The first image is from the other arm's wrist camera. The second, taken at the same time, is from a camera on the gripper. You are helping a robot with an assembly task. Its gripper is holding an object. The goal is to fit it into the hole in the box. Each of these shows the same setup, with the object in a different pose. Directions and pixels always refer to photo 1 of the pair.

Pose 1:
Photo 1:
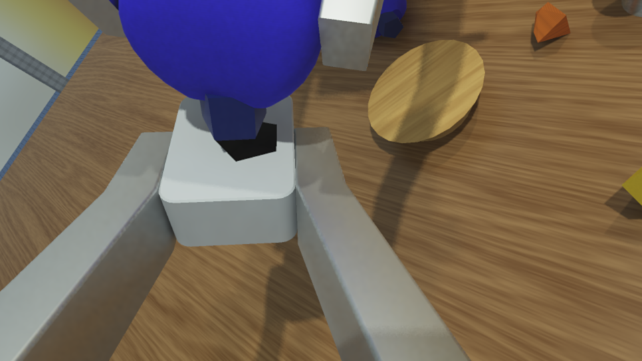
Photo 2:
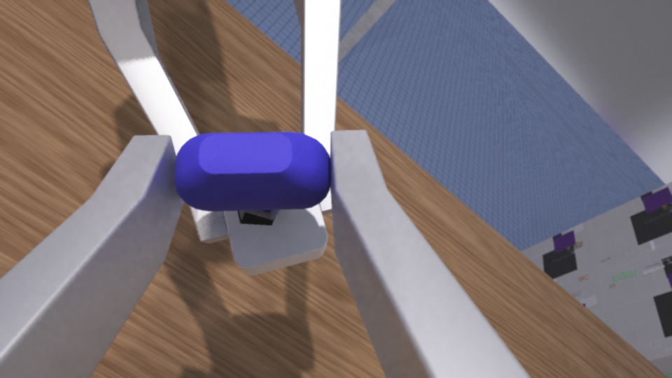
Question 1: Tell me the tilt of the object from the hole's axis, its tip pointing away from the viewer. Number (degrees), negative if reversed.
-2.2
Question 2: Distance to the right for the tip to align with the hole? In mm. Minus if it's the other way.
3
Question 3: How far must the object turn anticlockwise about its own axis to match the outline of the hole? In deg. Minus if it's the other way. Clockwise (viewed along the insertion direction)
13.3
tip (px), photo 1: (235,123)

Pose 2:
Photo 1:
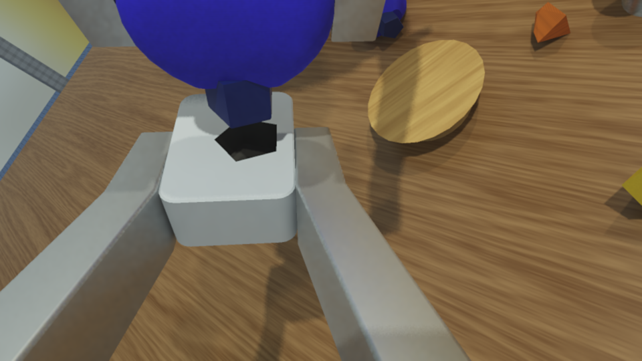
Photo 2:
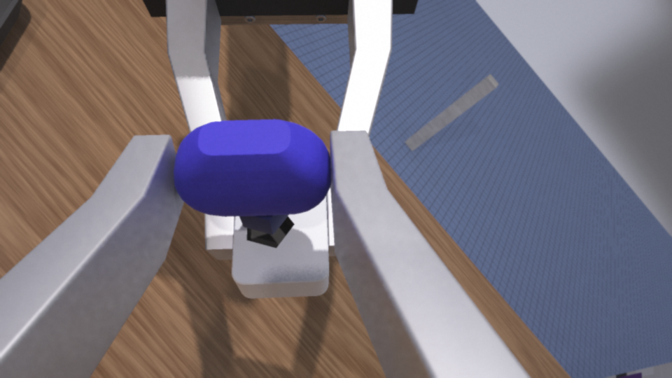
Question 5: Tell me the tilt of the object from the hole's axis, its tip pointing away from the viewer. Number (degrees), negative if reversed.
0.0
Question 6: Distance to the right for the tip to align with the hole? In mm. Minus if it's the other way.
0
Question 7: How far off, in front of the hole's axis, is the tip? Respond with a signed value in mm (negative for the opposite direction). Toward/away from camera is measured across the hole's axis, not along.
0
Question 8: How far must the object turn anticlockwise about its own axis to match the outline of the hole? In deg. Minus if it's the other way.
0.0
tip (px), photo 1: (243,107)

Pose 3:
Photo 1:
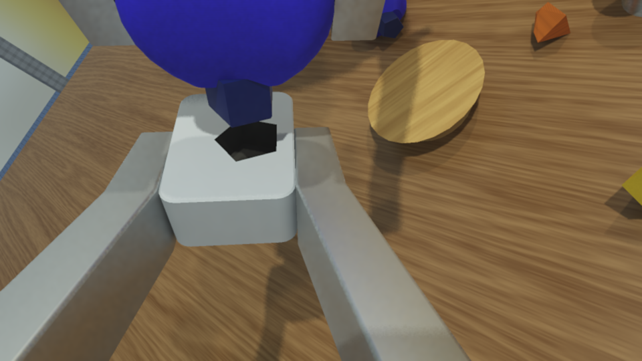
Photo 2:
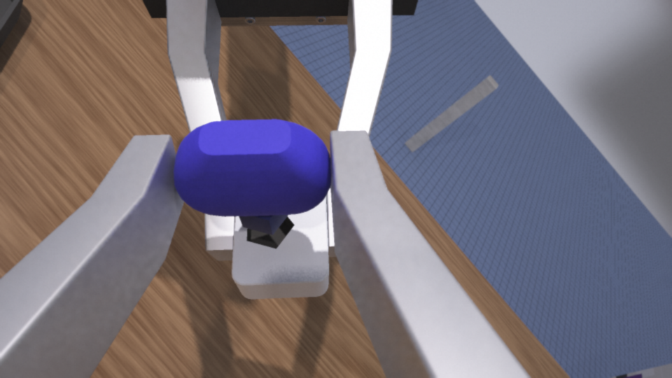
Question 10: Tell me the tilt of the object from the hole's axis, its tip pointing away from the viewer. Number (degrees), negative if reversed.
0.0
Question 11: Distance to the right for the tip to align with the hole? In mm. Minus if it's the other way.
0
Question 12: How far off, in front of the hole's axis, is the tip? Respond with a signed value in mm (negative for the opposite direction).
0
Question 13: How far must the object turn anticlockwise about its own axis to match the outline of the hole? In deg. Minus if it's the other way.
0.0
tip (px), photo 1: (244,106)

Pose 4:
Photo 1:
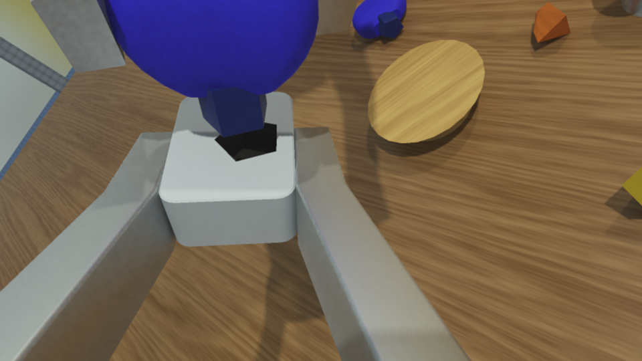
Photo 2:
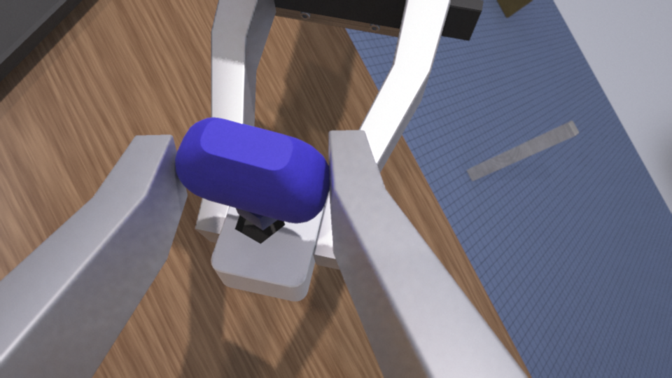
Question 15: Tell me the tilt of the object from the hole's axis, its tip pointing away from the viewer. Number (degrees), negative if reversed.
-5.8
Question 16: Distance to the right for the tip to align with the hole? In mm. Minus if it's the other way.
2
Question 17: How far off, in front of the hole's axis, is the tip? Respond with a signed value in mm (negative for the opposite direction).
1
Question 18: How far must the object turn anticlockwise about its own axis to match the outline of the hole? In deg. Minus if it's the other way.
2.8
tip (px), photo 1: (238,118)

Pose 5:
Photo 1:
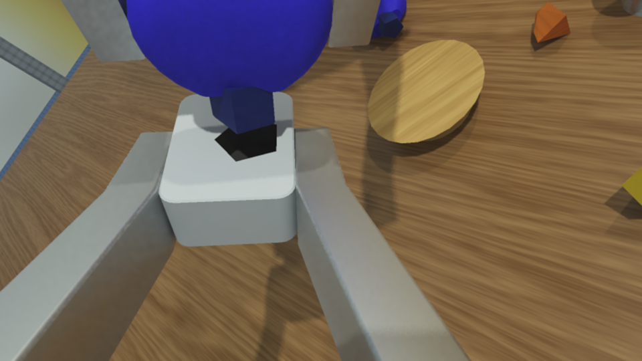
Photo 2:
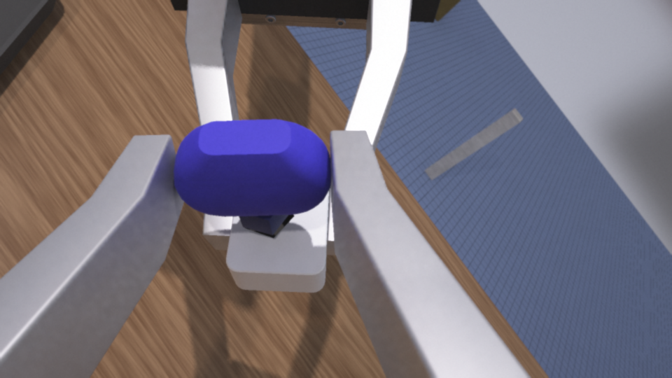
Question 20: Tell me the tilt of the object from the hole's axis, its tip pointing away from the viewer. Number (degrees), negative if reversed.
-2.8
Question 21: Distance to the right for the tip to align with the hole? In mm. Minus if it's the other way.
0
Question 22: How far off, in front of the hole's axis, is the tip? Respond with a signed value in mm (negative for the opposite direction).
-2
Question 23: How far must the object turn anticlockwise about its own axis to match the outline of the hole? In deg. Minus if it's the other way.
-4.8
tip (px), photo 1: (246,114)
